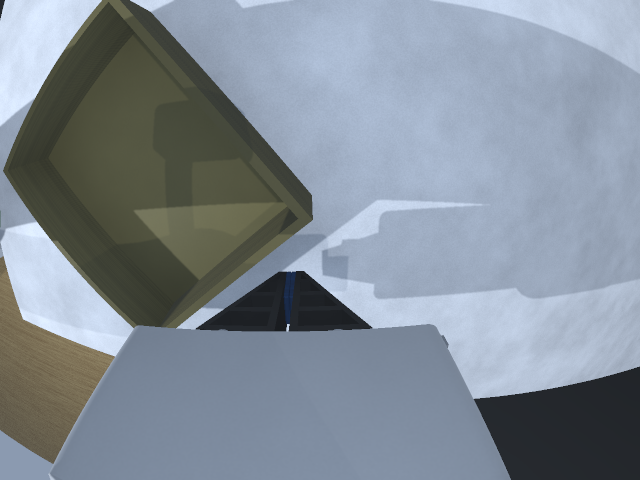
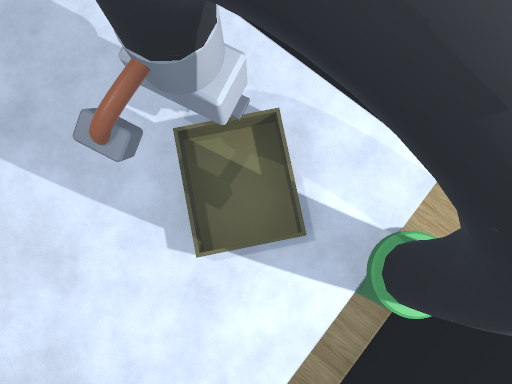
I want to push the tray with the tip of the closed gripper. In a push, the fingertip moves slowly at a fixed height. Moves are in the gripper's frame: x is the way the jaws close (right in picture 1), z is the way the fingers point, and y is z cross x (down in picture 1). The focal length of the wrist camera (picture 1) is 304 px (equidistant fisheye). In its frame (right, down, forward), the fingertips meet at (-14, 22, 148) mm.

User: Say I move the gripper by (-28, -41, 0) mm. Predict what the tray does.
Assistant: It slides, and turns counterclockwise by about 10° (seen from above).
